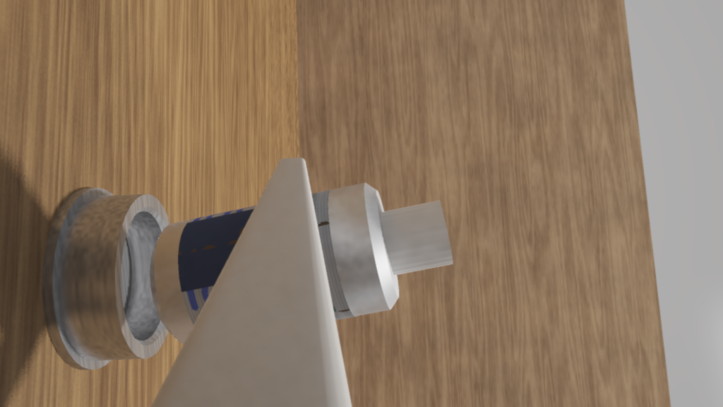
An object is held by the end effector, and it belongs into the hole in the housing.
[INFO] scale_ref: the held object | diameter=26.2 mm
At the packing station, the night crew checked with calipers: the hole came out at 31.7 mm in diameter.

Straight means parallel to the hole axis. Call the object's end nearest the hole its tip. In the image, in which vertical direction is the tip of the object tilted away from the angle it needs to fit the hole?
Down
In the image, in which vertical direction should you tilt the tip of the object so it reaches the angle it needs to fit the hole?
Up
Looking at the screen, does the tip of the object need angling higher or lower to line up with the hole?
Higher
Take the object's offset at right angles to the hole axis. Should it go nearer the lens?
No
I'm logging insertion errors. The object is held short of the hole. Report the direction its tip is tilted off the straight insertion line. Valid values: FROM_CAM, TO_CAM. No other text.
FROM_CAM
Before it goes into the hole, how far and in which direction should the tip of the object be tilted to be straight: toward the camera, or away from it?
8° toward the camera
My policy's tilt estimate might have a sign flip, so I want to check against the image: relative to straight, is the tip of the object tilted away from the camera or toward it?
The tip is tilted away from the camera.
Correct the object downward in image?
No
